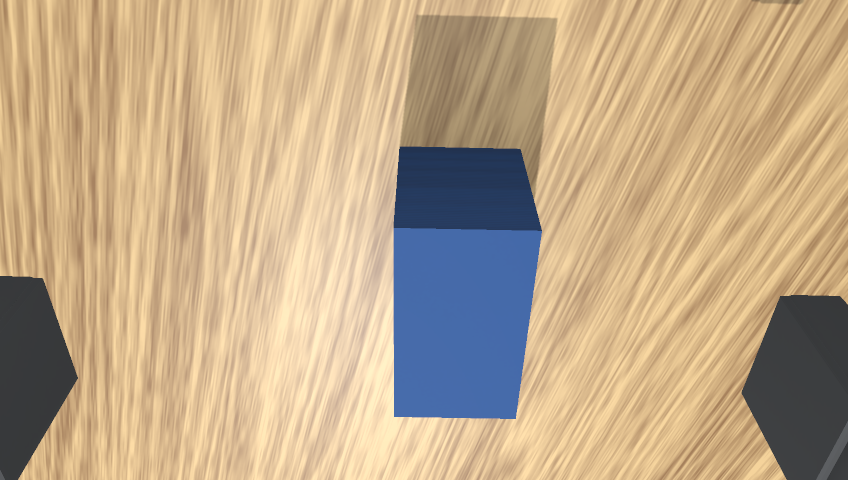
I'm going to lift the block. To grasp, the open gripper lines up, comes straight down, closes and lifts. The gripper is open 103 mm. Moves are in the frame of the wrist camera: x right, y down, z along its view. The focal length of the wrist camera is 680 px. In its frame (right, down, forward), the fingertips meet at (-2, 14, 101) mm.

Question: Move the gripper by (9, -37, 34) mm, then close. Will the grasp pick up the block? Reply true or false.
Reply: true

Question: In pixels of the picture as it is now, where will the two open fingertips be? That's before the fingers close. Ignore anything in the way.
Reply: (198, 120) and (718, 134)
